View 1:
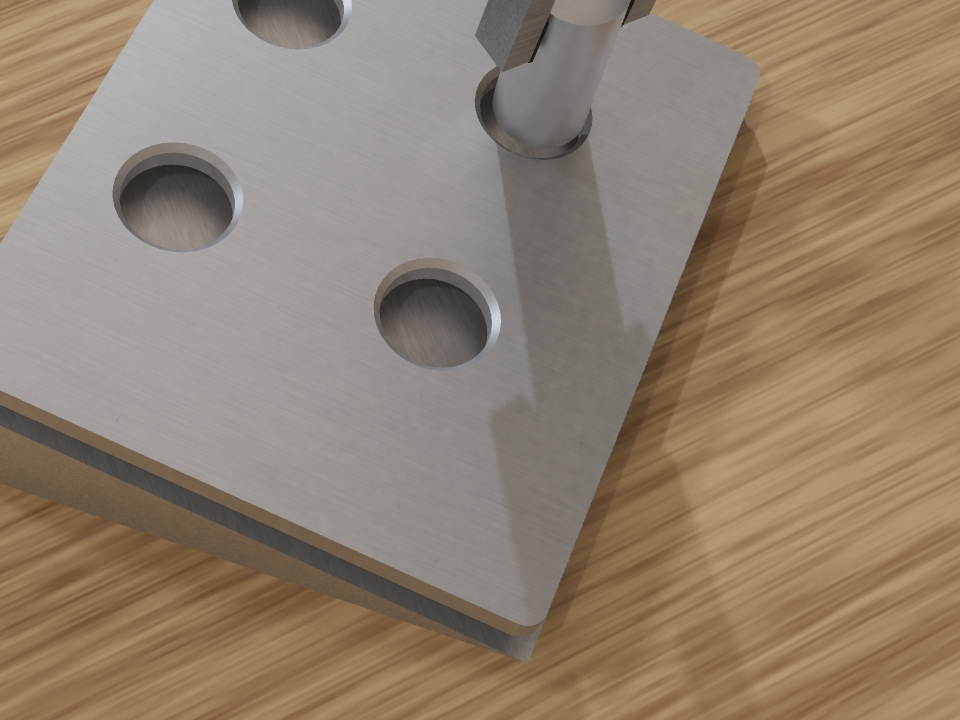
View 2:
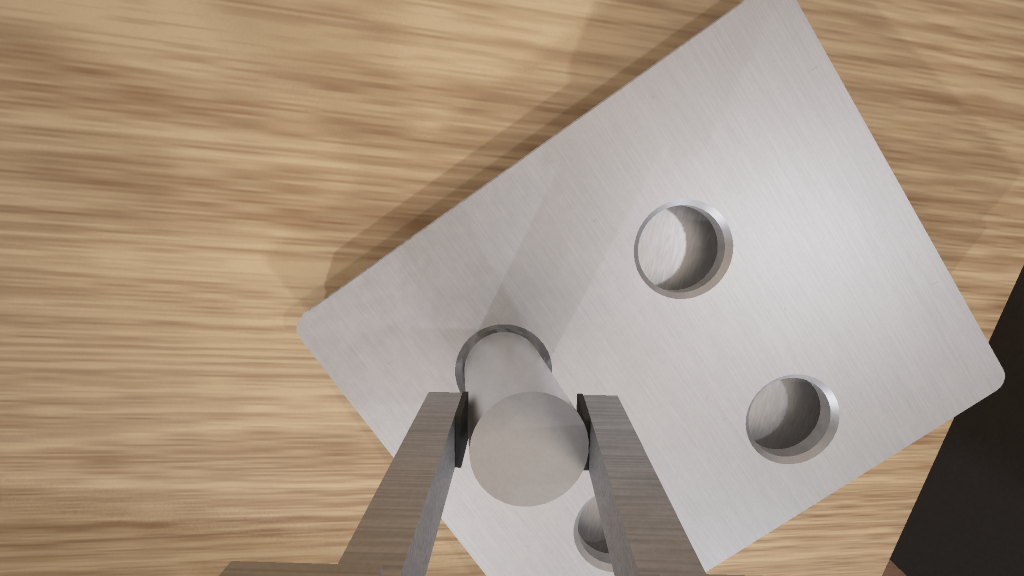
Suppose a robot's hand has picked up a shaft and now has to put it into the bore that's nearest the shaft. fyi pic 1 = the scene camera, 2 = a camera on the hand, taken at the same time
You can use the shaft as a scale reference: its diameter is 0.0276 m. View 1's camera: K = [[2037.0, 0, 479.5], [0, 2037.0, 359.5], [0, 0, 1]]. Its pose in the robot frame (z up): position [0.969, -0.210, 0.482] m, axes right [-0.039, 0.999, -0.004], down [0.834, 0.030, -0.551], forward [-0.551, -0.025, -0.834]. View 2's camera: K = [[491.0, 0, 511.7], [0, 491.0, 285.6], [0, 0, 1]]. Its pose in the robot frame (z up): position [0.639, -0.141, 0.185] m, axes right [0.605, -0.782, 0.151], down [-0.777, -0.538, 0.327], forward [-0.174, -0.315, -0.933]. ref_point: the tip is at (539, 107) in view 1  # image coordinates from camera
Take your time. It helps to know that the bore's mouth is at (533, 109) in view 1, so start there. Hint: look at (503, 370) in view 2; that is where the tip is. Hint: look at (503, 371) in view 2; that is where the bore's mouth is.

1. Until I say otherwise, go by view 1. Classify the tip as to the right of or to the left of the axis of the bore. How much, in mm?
Right, 1.3 mm
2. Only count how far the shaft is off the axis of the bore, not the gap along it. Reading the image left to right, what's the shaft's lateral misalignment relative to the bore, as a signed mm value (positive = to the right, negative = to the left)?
+1.3 mm
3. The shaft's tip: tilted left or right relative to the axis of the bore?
Right
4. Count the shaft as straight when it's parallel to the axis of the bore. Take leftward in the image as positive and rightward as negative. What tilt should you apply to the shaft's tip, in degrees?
2°
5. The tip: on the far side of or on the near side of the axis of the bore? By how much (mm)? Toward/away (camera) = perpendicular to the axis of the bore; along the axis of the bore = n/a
Near side, 0.9 mm
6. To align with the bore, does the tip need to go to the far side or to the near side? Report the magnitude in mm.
Far side, 0.9 mm
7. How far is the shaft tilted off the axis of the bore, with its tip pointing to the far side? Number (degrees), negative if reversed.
+5
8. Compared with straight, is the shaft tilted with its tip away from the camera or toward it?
It's tilted with its tip away from the camera.
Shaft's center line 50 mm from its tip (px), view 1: (572, 8)
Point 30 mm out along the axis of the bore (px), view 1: (559, 47)
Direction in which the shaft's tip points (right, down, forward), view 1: [-0.15, 0.41, 0.90]
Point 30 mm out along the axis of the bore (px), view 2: (504, 403)
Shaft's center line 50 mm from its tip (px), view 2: (522, 427)
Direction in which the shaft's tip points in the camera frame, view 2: [-0.11, -0.12, 0.99]
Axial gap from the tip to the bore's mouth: 3.1 mm
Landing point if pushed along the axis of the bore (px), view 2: (503, 367)
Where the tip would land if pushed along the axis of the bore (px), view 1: (537, 113)
